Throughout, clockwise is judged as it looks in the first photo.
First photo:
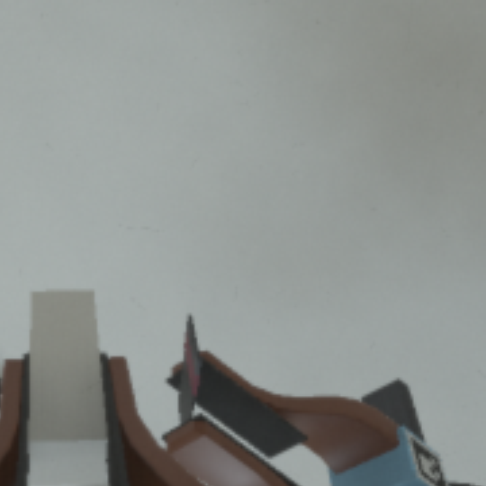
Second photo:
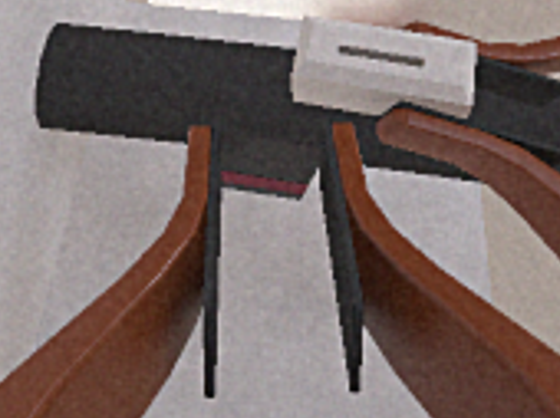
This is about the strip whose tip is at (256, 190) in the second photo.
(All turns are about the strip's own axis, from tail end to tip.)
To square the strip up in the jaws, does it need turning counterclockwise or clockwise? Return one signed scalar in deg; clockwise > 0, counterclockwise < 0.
9
